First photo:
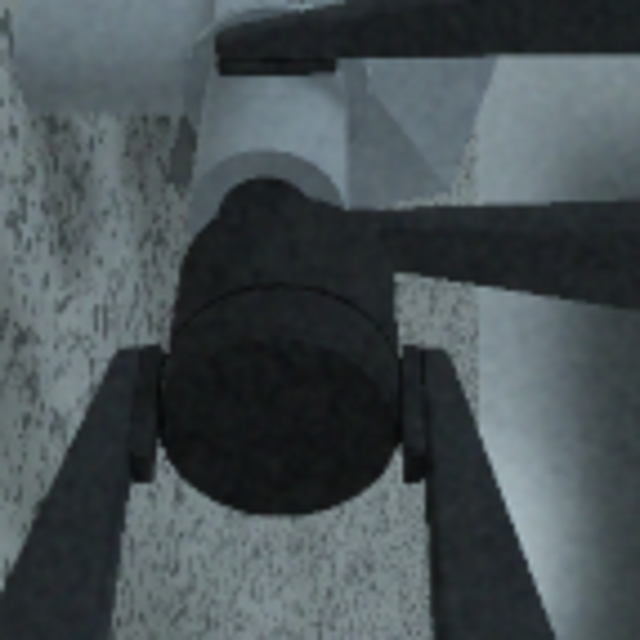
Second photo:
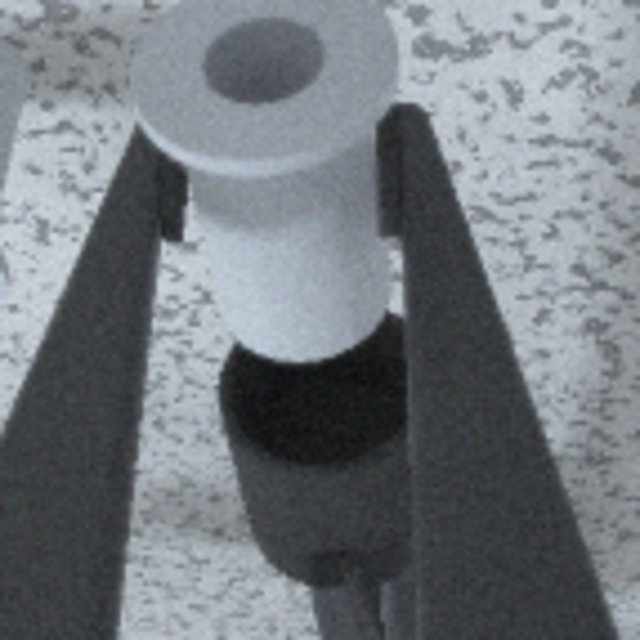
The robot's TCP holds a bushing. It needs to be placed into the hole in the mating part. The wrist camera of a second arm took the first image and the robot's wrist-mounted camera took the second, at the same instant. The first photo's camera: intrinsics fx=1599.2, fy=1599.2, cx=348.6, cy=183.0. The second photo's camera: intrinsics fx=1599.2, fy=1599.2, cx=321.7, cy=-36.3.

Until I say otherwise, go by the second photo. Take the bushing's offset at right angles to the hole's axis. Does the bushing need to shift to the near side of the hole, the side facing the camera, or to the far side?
near
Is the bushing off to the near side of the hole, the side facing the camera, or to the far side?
far
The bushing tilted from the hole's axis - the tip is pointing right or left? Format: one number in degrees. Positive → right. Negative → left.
0
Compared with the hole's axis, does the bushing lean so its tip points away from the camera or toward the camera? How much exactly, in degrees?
0°
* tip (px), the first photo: (266, 219)
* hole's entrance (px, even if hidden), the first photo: (287, 285)
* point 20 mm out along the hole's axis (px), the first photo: (293, 188)
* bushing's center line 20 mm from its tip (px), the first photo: (273, 133)
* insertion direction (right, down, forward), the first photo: [0.00, 0.51, -0.86]
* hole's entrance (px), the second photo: (323, 380)
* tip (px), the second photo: (305, 288)
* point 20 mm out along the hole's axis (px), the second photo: (301, 260)
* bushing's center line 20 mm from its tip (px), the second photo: (281, 155)
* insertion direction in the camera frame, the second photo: [0.11, 0.75, 0.65]
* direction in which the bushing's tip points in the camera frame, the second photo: [0.11, 0.76, 0.64]
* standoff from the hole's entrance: 12 mm
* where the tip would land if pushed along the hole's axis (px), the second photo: (318, 358)
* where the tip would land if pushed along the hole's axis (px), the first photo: (261, 280)
